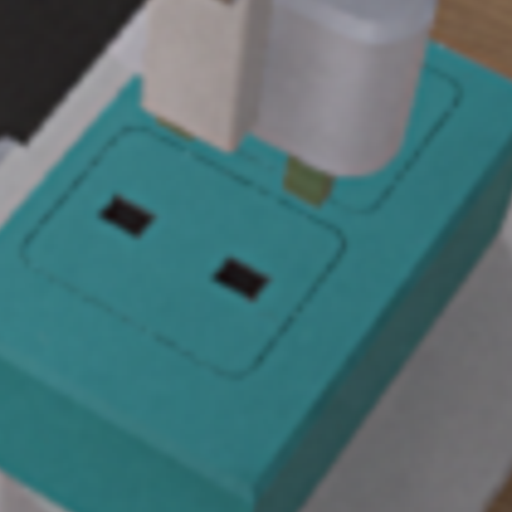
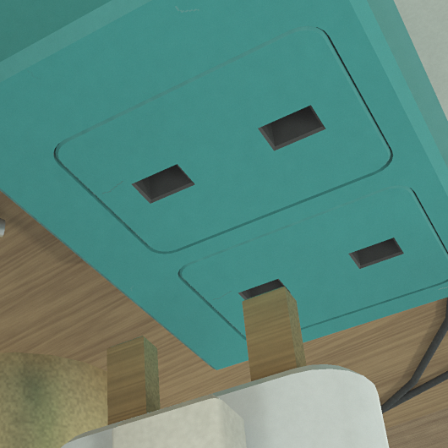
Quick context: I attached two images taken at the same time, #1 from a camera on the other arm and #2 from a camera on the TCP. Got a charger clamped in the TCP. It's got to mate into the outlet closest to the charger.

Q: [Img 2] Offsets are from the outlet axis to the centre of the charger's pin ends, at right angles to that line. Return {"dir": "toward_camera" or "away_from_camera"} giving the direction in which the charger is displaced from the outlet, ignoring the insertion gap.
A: {"dir": "away_from_camera"}
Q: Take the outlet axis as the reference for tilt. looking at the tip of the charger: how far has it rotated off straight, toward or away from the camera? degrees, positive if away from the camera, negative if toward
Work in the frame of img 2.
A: +3°
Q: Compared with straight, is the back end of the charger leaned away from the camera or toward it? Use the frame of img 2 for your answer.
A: Toward the camera
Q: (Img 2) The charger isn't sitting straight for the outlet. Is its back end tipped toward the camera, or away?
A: Toward
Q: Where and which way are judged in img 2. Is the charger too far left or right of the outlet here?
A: left
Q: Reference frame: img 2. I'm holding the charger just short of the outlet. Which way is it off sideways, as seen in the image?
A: Left.
